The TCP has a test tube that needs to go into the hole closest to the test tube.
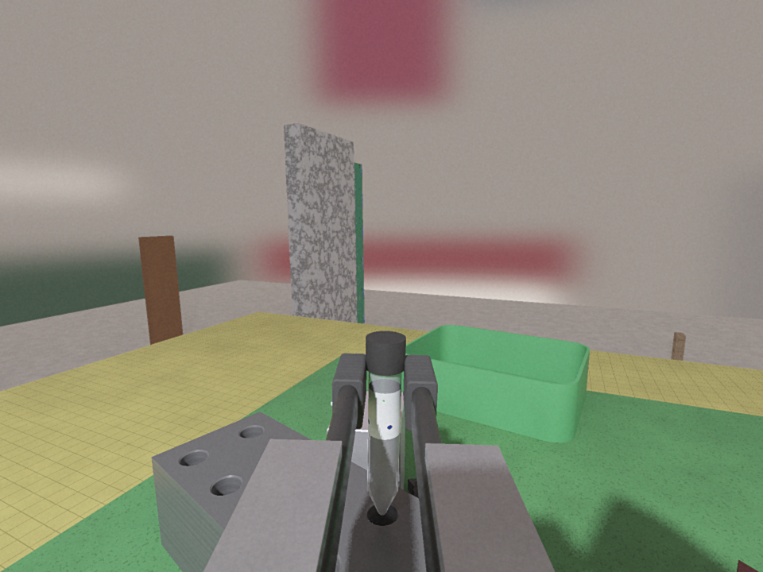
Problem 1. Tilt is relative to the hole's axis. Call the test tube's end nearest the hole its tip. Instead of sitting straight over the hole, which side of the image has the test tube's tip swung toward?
Left
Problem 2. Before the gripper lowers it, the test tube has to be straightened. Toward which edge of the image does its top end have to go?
Left
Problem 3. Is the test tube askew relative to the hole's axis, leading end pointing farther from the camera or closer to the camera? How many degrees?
2° farther
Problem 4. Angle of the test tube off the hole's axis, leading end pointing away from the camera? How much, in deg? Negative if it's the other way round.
2
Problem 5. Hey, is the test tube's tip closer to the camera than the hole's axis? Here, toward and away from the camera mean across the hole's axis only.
yes
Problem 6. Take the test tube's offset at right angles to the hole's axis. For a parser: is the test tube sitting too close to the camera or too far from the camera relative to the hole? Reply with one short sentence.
It is too close to the camera.
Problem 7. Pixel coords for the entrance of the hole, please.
[382, 512]
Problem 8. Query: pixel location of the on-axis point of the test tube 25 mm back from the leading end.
[383, 455]
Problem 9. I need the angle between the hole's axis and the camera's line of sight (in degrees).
51
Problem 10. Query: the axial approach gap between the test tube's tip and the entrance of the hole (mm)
3
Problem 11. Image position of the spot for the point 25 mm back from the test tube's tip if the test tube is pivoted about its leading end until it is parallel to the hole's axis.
[381, 453]
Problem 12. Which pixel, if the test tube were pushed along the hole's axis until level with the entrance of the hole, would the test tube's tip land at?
[382, 519]
